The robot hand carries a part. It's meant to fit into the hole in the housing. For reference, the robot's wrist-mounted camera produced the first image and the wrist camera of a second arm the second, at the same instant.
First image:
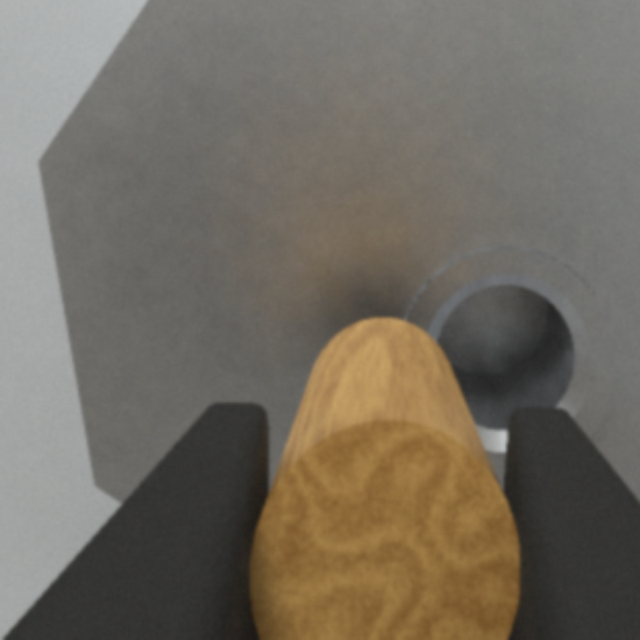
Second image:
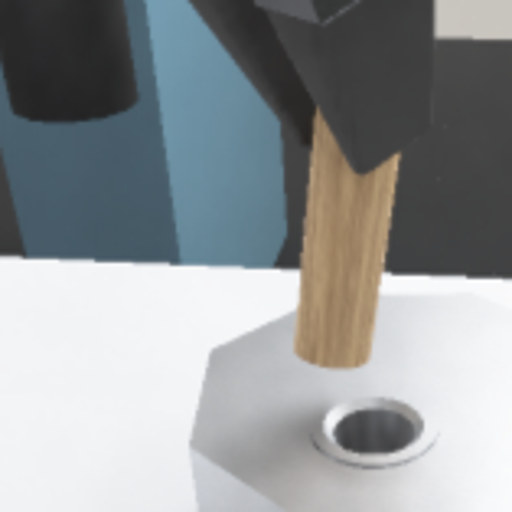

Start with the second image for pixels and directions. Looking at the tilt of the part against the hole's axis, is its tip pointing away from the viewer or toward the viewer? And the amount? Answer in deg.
toward, 6 deg
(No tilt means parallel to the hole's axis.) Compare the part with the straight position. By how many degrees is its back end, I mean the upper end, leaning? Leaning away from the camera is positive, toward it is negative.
+6°
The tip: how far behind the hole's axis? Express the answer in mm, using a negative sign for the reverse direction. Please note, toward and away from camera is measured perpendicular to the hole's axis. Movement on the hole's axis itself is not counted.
11.5
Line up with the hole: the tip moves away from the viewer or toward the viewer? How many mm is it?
toward, 11.5 mm
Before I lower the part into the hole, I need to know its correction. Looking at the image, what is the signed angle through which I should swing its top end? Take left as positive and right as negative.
8°
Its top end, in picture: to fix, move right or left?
left
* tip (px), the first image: (381, 397)
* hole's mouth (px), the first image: (507, 362)
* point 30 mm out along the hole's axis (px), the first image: (556, 488)
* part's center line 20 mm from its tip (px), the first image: (382, 444)
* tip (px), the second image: (332, 351)
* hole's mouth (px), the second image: (374, 424)
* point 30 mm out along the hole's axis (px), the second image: (373, 277)
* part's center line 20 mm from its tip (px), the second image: (344, 251)
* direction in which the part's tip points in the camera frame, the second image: [-0.14, 0.87, 0.48]
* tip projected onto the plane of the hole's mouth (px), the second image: (333, 391)
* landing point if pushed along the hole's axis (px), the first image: (380, 366)
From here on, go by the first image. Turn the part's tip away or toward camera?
toward
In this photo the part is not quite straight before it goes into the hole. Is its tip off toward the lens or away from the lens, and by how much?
Away from the lens, 10°
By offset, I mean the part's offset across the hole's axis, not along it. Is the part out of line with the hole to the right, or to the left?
left
